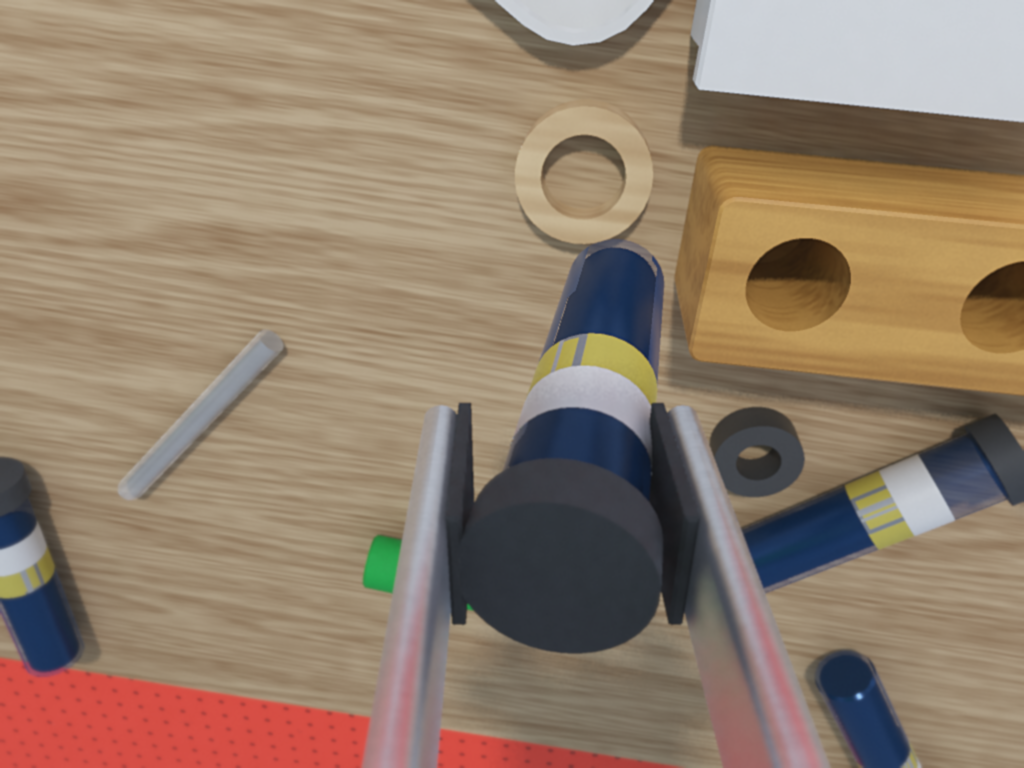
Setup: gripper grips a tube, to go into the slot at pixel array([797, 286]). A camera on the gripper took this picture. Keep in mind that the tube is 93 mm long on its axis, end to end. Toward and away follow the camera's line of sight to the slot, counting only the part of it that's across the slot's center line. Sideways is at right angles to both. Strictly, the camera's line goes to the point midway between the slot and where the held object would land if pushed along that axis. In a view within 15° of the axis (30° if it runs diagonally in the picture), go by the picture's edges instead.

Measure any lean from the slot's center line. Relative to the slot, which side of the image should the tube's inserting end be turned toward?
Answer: Left
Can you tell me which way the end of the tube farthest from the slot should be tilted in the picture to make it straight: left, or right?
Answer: Right
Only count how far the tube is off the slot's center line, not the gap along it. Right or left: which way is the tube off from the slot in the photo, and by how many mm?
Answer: Left, 37.7 mm
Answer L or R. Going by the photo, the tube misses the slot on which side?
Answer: L
